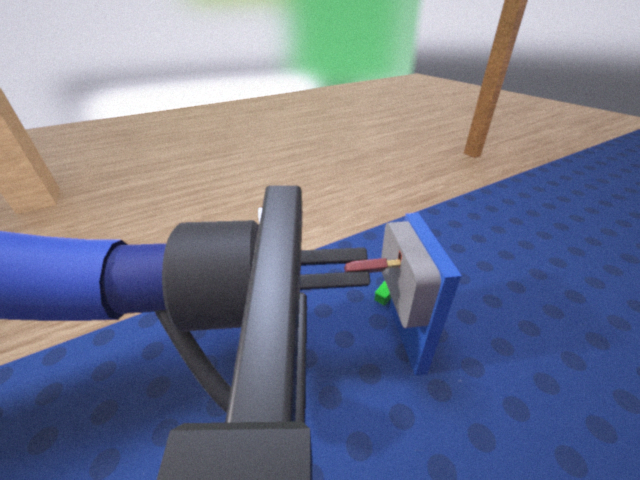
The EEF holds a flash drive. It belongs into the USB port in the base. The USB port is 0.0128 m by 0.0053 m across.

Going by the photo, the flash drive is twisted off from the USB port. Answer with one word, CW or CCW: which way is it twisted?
CW

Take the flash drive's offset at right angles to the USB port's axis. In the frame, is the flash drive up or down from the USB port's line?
It's down from the line in the frame.

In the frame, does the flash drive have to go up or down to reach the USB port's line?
It has to go up in the frame.
